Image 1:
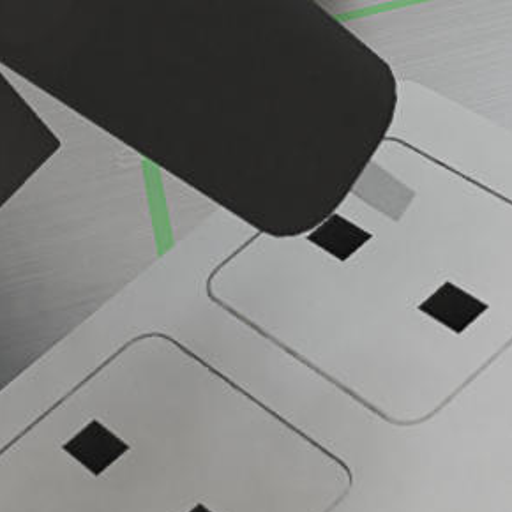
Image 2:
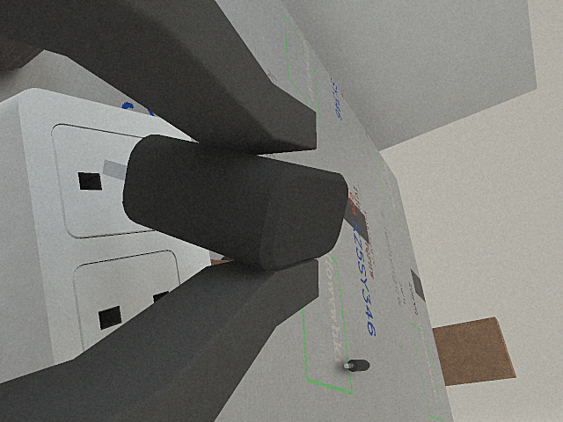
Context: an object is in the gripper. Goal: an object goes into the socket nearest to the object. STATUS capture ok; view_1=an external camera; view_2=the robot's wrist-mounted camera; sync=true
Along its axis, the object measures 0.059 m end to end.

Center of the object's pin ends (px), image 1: (335, 164)
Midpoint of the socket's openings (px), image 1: (394, 271)
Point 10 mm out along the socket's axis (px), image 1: (372, 216)
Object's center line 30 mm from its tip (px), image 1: (178, 49)
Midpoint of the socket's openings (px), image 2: (119, 182)
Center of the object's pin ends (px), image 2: (142, 170)
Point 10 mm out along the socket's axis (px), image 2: (140, 176)
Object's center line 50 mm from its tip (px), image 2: (284, 210)
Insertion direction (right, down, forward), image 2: [-0.88, 0.17, 0.44]
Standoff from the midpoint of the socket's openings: 16 mm
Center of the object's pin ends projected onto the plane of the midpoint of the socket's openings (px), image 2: (106, 180)
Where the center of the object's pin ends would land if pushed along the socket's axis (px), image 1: (371, 253)
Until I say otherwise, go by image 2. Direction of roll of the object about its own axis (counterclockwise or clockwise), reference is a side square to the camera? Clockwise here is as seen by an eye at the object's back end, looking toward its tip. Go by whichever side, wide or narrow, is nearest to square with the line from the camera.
Counterclockwise
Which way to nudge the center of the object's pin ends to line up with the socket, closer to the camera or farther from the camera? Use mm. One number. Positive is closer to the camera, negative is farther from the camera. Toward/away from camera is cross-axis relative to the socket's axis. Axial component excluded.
-5
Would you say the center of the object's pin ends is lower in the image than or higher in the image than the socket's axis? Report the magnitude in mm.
Higher, 2 mm
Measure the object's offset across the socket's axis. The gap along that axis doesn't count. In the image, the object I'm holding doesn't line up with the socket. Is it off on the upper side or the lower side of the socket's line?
upper
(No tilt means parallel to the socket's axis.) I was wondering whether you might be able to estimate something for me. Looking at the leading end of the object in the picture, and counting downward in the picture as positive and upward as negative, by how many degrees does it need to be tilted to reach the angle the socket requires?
+23°
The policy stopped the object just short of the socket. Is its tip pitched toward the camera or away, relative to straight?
Its tip is pitched away from the camera.
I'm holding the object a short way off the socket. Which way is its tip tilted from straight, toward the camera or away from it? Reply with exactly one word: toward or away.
away
